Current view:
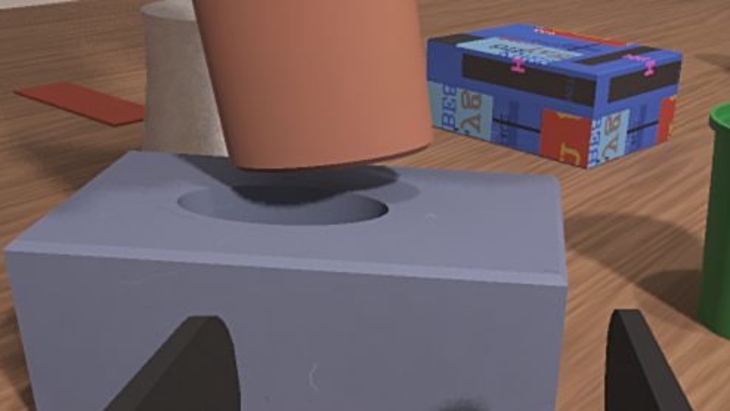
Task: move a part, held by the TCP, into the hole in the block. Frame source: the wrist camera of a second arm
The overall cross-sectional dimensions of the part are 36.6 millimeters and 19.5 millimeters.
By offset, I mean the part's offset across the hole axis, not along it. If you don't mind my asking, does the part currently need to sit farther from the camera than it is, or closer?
closer
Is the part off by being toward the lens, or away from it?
Away from the lens, 6.2 mm.
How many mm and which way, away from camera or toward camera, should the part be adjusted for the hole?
6.2 mm toward the camera.
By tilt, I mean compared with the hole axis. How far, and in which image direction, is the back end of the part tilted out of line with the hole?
9° to the left
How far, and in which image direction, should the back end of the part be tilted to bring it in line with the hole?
9° to the right
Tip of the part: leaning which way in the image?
Right
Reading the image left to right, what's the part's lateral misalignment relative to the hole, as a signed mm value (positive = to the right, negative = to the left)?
+8.8 mm
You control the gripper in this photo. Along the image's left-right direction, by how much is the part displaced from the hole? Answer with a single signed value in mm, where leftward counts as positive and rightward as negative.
-8.8 mm
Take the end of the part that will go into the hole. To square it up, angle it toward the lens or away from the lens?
Away from the lens
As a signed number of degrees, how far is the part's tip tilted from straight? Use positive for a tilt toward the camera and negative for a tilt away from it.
+2°
